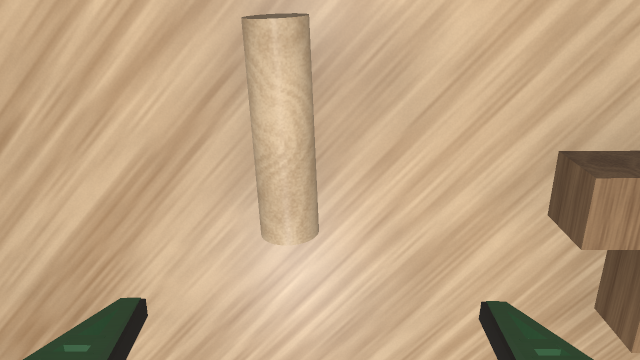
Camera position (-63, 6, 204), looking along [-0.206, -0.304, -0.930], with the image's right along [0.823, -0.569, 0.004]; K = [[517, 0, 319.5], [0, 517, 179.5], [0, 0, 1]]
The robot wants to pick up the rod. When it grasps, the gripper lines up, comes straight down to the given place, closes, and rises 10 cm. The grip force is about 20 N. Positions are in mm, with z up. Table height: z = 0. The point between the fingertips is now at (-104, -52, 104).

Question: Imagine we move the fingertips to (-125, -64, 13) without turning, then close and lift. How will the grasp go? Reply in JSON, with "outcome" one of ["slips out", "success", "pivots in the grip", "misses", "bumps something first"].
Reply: {"outcome": "success"}

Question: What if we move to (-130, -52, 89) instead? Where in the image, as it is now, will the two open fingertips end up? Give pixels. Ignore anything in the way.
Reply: (91, 320) and (379, 323)

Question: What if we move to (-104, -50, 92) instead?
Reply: (156, 273) and (462, 276)

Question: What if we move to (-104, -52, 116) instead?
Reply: (129, 342) and (496, 345)

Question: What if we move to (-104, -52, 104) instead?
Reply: (147, 307) and (479, 310)

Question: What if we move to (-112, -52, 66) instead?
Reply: (164, 245) and (419, 248)
